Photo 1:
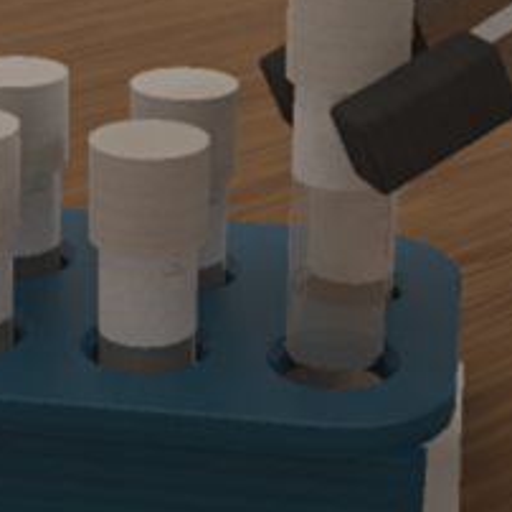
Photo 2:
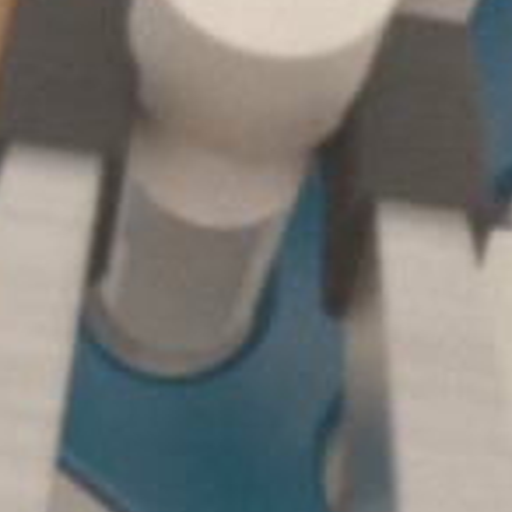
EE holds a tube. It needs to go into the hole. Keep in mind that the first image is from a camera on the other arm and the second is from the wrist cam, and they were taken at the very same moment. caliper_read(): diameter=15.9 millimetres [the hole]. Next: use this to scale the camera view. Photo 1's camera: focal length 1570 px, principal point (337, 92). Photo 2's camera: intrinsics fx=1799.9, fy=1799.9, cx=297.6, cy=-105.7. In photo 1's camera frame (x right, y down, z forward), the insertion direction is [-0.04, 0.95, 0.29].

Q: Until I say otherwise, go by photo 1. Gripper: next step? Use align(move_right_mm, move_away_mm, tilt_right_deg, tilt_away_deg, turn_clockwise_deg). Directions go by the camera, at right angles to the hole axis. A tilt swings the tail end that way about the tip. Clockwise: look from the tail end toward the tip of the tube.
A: align(0.0, -0.6, 0, 0, 0)

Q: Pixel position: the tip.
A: (333, 352)

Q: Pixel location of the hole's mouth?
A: (333, 357)

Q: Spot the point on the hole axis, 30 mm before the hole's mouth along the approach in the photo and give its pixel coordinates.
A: (343, 155)

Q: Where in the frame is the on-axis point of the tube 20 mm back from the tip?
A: (340, 219)

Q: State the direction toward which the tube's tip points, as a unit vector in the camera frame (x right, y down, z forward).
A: [-0.05, 0.95, 0.29]

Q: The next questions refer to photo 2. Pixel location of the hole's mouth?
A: (172, 280)

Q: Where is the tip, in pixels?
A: (178, 281)

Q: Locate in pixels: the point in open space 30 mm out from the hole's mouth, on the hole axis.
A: (217, 121)

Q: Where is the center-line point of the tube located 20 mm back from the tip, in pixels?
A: (207, 181)

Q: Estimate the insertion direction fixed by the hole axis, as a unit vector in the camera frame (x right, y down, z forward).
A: [-0.17, 0.56, 0.81]

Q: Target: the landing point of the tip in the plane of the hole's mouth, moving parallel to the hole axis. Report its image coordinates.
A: (177, 284)

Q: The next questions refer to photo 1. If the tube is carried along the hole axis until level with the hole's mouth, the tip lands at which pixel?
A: (333, 355)

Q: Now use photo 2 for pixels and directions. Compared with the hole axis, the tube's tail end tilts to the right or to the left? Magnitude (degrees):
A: 0°

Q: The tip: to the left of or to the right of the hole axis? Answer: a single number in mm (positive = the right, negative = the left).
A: 0.6
